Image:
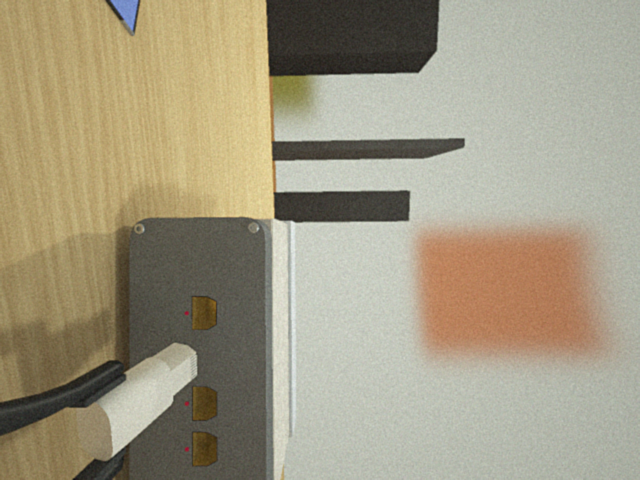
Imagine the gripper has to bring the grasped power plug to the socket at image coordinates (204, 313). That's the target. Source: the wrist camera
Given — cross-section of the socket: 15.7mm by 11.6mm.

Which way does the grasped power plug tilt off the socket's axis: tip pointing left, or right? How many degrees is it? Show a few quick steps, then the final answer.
Tip at [186, 360]
30 mm back along its center line: [123, 408]
If it were straight, that would be at [143, 397]
The difference has a component of 22.8 px left
At about 2.91 px/mm, that's 22.8 / 2.91 = 7.8 mm
Its tail end leans asin(7.8 / 30) = 15° that way, so its tip points right
So: right, 15°
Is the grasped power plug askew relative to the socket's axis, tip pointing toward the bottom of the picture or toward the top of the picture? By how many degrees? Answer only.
up, 9°
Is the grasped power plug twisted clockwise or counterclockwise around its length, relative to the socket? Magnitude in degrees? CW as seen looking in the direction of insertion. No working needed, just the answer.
clockwise, 4°
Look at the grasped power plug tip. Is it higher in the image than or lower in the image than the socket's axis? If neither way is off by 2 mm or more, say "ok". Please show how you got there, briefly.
Tip at [186, 360], socket at [204, 313]
Gap along the axis ≈ 14.3 mm
Pushed straight in, it lands at [200, 348]
Its miss has a component of 35.8 px toward the bottom of the picture
Scale that way ≈ 2.06 px/mm
Offset = 35.8 / 2.06 = 17.4 mm
So: lower
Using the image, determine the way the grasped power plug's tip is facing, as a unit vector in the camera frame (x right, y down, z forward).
[0.28, -0.14, 0.95]
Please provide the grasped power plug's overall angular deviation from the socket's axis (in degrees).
18°
